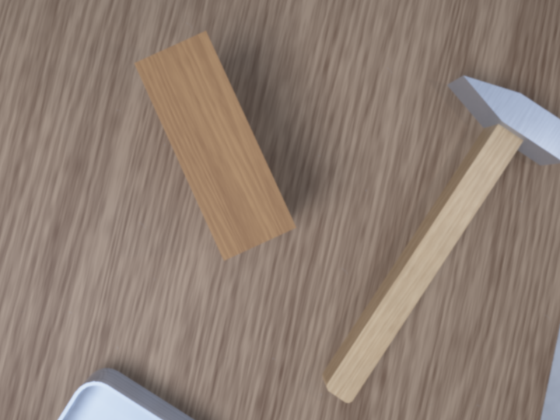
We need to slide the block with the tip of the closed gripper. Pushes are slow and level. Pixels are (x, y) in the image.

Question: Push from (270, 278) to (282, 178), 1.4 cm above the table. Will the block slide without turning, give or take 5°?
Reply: No.
